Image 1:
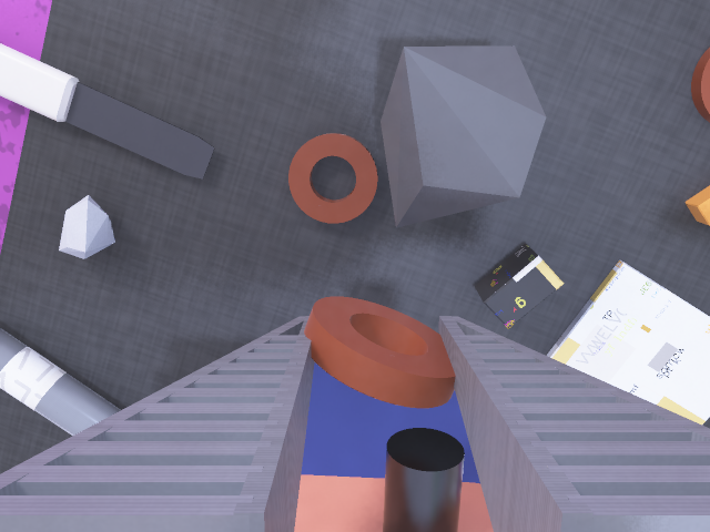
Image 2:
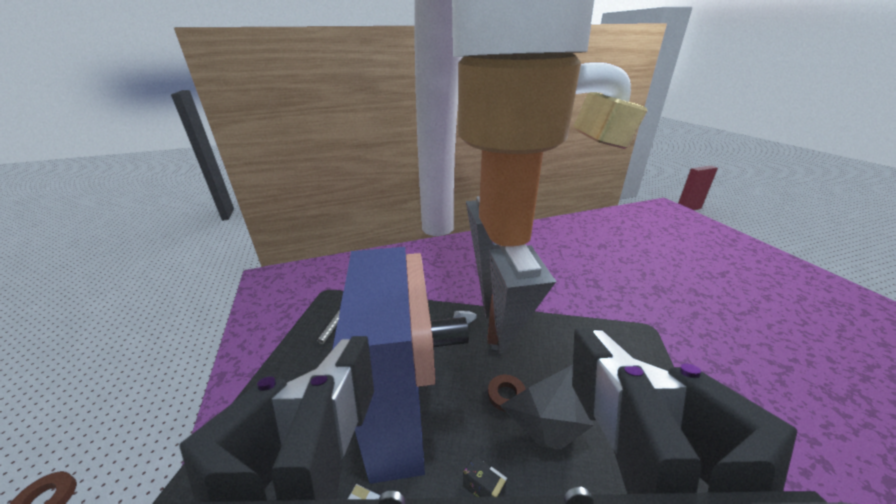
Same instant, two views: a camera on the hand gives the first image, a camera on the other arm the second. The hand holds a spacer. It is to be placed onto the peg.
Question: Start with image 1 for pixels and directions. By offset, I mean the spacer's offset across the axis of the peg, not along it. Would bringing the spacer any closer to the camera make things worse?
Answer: No
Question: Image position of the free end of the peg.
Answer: (425, 448)
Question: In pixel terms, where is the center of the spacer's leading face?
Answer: (377, 362)
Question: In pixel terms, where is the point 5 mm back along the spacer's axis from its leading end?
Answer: (384, 344)
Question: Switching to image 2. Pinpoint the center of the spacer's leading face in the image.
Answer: (489, 318)
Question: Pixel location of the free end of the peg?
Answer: (466, 329)
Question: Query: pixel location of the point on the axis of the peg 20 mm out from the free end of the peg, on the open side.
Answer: (492, 326)
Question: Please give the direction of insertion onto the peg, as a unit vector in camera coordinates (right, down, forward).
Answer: [-0.99, 0.09, -0.11]
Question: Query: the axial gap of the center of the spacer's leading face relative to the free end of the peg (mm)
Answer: 21.2
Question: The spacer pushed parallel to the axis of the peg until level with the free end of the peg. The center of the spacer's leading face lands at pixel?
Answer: (463, 321)
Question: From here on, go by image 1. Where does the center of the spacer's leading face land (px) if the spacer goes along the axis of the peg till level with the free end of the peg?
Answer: (374, 438)
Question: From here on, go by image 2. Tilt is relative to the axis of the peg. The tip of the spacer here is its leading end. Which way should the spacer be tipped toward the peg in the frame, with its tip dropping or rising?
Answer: dropping
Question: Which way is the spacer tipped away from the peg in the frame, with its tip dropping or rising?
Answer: rising
